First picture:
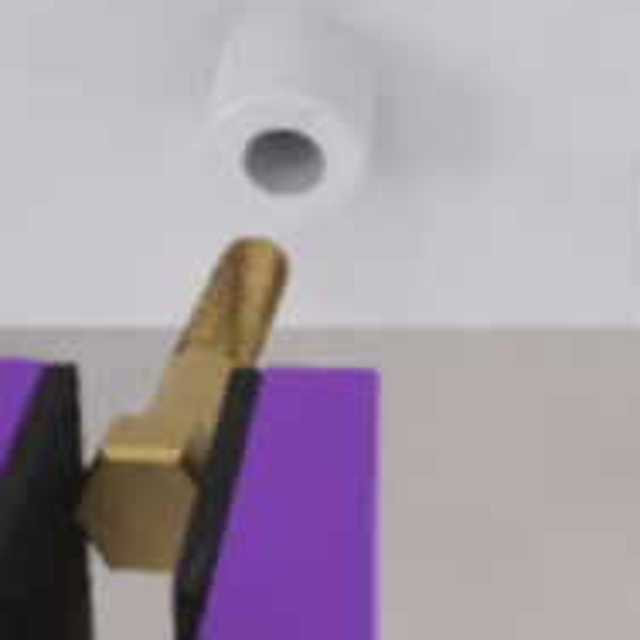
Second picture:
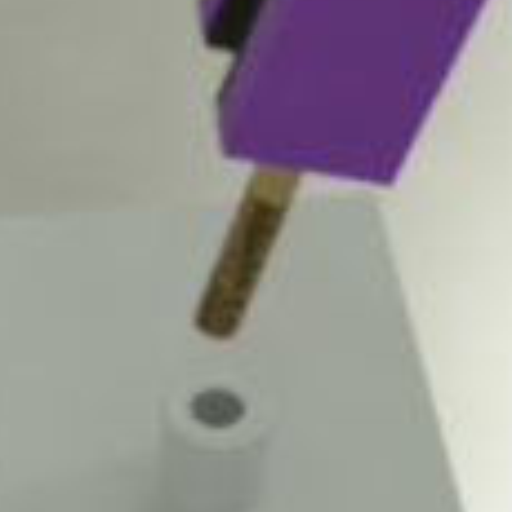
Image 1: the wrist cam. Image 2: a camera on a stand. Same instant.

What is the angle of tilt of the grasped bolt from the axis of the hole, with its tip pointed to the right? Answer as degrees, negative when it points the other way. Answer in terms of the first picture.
6
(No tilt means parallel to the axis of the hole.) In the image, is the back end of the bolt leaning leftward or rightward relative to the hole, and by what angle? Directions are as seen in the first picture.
Leftward, 6°
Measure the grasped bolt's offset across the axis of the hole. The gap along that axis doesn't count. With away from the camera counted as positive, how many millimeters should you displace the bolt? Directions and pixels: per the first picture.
-0.8 mm
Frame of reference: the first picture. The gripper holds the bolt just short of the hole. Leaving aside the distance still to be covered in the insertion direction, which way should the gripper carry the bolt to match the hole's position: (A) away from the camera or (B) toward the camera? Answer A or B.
B
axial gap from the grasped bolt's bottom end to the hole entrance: 13.4 mm
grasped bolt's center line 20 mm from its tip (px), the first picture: (209, 370)
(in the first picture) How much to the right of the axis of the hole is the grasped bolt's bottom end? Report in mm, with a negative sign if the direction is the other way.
-1.1
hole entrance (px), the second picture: (216, 407)
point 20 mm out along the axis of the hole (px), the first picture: (261, 315)
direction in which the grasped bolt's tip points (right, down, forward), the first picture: [0.07, -0.45, 0.89]
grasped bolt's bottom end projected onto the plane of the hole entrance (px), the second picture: (211, 401)
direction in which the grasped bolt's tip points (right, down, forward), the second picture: [-0.26, 0.79, 0.56]
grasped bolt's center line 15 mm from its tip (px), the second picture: (252, 234)
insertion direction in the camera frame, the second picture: [0.03, 0.77, 0.63]
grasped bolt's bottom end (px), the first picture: (255, 268)
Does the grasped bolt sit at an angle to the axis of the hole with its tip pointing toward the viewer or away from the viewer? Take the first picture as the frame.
away
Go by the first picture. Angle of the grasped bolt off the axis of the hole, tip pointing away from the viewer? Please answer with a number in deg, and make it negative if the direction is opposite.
16
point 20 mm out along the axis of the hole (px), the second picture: (222, 293)
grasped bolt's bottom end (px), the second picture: (214, 325)
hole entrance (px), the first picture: (284, 162)
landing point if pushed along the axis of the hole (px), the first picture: (270, 168)
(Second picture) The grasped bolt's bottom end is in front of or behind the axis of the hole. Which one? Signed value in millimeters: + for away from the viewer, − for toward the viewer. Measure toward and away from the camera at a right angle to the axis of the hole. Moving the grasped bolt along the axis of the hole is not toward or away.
1.1
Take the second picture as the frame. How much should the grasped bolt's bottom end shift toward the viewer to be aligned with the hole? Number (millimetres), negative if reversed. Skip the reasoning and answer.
1.1
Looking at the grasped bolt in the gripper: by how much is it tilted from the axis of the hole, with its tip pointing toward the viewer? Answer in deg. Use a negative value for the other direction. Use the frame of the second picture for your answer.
6
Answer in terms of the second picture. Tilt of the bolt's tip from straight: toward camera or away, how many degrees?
Toward, 6°
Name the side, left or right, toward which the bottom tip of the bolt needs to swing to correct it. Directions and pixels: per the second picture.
right
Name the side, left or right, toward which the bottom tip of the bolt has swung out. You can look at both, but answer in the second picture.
left
